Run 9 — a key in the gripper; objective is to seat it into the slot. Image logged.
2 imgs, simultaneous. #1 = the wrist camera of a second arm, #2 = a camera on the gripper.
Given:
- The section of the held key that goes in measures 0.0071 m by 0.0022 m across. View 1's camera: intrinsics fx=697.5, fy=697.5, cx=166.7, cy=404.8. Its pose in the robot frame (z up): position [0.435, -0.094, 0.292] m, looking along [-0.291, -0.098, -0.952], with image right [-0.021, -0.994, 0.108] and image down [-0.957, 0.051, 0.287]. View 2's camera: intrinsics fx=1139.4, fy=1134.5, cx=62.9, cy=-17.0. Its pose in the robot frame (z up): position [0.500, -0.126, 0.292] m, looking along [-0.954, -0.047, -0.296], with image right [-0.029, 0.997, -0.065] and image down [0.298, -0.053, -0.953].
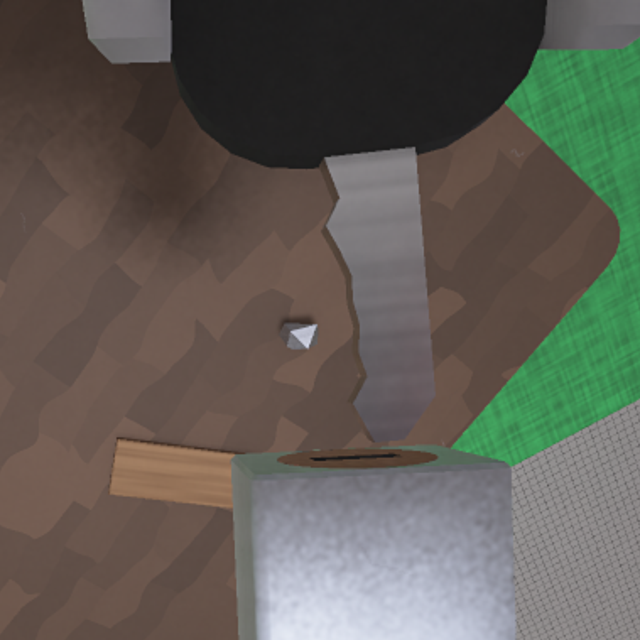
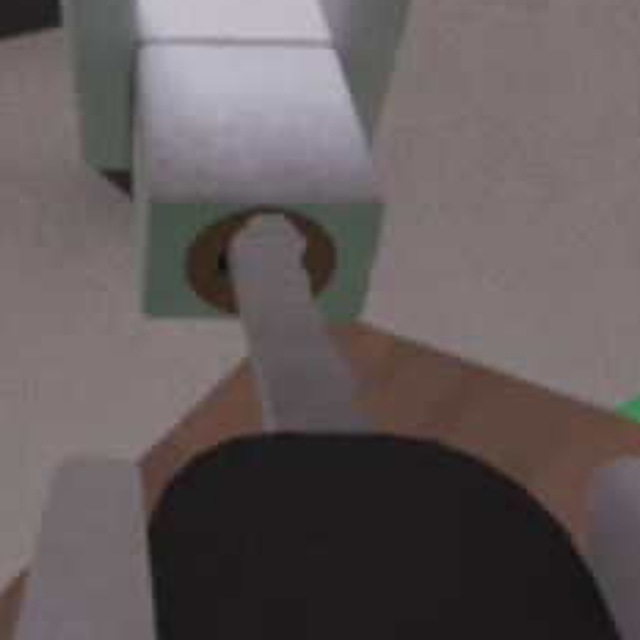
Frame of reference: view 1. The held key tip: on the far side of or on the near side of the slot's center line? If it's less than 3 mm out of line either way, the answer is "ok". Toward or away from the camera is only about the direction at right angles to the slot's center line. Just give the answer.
near side

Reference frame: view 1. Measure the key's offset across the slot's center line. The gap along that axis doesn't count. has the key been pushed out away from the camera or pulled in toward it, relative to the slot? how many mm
pulled in toward the camera, 6.3 mm

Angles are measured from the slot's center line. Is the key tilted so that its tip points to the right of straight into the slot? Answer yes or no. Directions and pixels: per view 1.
yes

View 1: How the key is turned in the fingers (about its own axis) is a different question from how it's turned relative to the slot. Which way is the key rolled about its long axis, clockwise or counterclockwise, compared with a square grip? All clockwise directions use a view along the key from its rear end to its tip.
clockwise

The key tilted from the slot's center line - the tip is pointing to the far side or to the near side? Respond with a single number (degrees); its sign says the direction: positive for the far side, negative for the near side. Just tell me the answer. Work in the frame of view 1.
+1

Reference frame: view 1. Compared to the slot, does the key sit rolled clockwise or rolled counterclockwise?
clockwise

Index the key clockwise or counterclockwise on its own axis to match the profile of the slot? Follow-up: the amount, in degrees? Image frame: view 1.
counterclockwise, 4°

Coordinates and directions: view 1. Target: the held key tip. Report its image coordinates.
(385, 439)

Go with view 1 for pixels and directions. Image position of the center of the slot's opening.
(355, 457)

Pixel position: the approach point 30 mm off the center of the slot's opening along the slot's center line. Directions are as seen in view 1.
(341, 97)

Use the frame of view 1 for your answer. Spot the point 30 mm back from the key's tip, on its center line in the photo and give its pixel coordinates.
(351, 30)

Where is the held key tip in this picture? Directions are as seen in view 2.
(266, 224)

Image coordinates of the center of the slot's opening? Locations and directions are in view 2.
(260, 263)

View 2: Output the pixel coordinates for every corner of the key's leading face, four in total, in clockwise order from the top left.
(256, 213), (282, 214), (277, 234), (251, 233)

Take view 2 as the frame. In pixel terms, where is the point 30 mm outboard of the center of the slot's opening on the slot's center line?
(324, 612)

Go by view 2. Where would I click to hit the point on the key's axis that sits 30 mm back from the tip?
(364, 582)

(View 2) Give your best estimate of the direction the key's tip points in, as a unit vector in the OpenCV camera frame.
[-0.04, -0.53, 0.85]

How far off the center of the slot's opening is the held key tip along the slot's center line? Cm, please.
0.21 cm

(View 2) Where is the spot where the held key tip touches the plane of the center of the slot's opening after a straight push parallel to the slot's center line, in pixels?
(263, 206)

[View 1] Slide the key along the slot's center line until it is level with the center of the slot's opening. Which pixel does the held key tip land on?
(386, 467)
